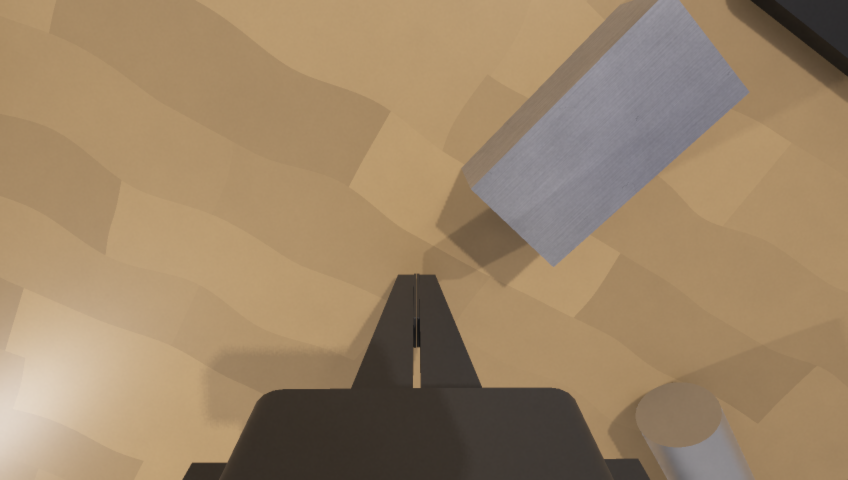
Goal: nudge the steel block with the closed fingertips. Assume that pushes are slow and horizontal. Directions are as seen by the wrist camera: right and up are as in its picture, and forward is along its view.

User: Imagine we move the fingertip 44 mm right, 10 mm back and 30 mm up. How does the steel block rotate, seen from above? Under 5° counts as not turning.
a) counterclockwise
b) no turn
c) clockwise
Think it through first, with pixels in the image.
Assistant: The push goes from [416, 286] to [541, 204].
In the image, it goes mostly right.
The center of mass is at [586, 135]. Projected to the push's height, it's at [575, 130].
The push's line passes below the center of mass.
Pushing right, below the center of mass, turns it counterclockwise.
Answer: a

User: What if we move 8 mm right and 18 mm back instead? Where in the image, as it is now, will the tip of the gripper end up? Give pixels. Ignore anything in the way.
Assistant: [440, 291]

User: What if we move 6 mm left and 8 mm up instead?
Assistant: [400, 265]

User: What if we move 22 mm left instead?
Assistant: [359, 286]

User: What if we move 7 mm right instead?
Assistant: [434, 286]
